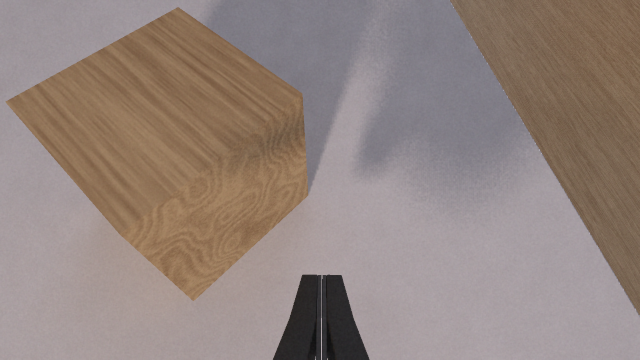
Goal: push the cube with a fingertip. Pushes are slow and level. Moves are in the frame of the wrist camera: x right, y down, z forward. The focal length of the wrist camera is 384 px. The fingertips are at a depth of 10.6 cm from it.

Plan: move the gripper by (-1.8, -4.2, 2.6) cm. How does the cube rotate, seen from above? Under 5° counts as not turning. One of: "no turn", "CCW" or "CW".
CCW

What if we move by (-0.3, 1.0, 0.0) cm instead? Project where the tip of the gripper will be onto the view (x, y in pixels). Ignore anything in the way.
(312, 325)

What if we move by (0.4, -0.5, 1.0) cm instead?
(334, 263)

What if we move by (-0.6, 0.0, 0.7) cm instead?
(302, 284)

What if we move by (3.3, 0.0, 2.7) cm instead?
(418, 268)
